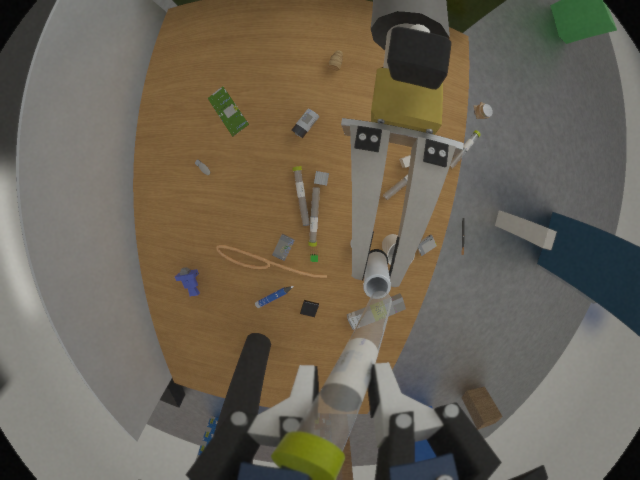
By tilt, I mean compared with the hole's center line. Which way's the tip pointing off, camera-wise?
Away from the camera.

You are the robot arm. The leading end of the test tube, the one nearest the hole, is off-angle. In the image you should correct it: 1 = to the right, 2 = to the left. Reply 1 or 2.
2

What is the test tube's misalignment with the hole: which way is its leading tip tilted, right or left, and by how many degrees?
Right, 9 degrees

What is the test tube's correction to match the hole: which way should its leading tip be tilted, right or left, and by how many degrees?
Left, 9 degrees

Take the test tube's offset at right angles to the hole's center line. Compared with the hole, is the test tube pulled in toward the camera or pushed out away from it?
Pushed out

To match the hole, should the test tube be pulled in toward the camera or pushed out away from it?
Pulled in

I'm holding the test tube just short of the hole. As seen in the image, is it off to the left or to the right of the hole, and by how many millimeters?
To the right, 2.2 mm
